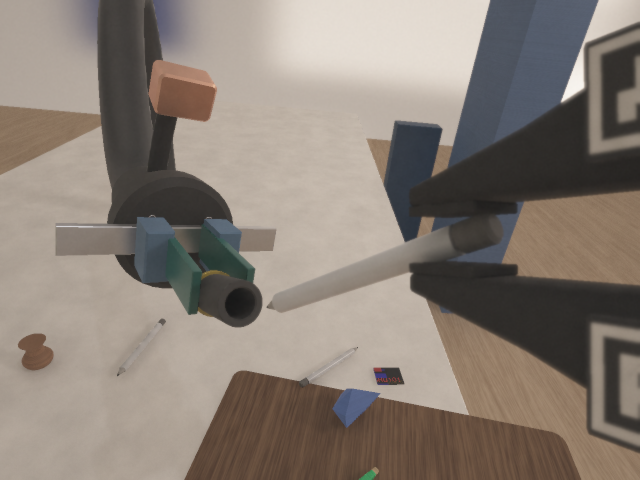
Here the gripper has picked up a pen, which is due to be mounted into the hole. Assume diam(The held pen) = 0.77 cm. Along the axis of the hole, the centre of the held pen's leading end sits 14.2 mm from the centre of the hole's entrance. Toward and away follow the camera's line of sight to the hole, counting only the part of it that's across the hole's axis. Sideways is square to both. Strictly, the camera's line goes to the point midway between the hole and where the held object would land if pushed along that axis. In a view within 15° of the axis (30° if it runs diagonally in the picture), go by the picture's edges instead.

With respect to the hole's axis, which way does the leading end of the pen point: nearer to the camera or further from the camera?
Nearer
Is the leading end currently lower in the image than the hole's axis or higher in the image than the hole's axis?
Higher
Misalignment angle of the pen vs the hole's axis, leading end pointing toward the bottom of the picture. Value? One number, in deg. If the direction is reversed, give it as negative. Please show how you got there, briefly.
Leading end at [267, 307]
50 mm back along its center line: [355, 276]
If it were straight, that would be at [338, 332]
The difference has a component of 59.4 px toward the top of the picture
At about 3.45 px/mm, that's 59.4 / 3.45 = 17.2 mm
Its back end leans asin(17.2 / 50) = 20° that way, so its leading end points toward the bottom of the picture
Final answer: 20
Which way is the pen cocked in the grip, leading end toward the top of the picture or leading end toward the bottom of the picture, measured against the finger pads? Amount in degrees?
Down, 18 degrees
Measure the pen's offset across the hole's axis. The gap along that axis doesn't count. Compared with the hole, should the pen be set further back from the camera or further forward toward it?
Further forward
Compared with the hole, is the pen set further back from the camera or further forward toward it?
Further back
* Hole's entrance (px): [240, 303]
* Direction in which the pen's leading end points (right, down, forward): [-0.62, 0.31, 0.72]
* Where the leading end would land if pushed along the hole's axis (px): [253, 302]
